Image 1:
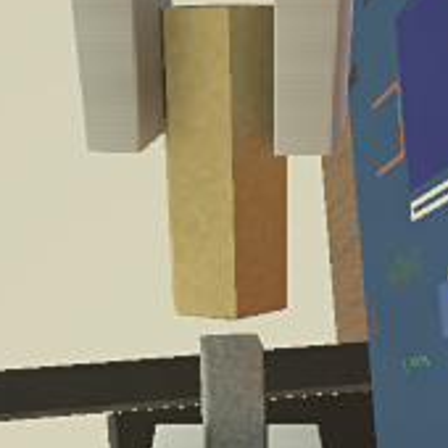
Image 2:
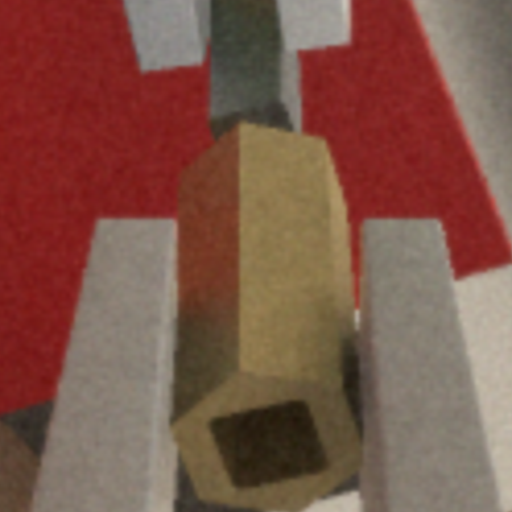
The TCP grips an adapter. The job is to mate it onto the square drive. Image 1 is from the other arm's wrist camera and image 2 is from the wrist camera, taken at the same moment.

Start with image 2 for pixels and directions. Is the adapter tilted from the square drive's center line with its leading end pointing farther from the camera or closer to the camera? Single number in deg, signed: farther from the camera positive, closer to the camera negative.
0
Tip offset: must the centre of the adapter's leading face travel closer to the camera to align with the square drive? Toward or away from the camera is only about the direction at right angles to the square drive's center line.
yes
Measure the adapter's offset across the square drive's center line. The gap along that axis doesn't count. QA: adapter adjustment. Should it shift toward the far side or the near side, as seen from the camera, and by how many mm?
Near side, 2.2 mm
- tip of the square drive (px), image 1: (231, 342)
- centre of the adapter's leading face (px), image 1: (228, 304)
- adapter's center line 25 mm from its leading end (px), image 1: (222, 59)
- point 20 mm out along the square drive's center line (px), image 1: (226, 150)
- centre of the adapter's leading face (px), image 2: (263, 189)
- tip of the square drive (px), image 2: (256, 142)
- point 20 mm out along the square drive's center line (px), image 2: (259, 295)
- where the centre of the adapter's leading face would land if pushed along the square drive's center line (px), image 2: (262, 164)
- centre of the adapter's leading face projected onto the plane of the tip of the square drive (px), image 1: (229, 336)
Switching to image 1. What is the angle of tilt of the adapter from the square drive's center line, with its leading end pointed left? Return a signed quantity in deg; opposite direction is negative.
0
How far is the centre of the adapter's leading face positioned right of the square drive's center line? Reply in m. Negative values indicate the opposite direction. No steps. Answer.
-0.0001
